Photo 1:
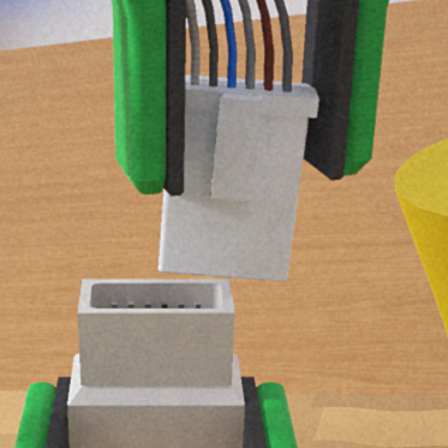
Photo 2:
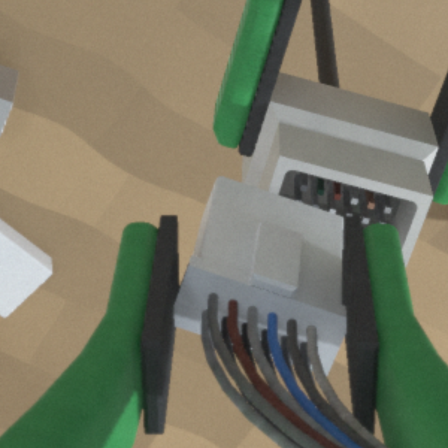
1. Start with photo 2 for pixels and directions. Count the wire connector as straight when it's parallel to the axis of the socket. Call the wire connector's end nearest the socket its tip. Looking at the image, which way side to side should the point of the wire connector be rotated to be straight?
Left
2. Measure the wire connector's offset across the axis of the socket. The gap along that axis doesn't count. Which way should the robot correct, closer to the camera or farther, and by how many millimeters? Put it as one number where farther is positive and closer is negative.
+1.1 mm
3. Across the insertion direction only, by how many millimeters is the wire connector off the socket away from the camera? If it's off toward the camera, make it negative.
-1.1 mm
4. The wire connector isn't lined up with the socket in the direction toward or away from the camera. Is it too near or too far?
Too near
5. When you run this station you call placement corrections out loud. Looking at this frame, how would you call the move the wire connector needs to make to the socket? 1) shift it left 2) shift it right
2
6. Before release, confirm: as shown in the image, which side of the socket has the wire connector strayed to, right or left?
Left
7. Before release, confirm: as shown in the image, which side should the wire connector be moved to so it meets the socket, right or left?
Right
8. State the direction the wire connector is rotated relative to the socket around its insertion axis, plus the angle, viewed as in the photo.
clockwise, 3°
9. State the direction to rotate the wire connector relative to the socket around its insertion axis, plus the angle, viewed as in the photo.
counterclockwise, 3°
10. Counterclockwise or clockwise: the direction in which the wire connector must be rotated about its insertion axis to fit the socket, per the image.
counterclockwise
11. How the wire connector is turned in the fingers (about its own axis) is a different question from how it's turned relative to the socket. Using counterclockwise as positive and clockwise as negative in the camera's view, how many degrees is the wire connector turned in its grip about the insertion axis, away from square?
-19°
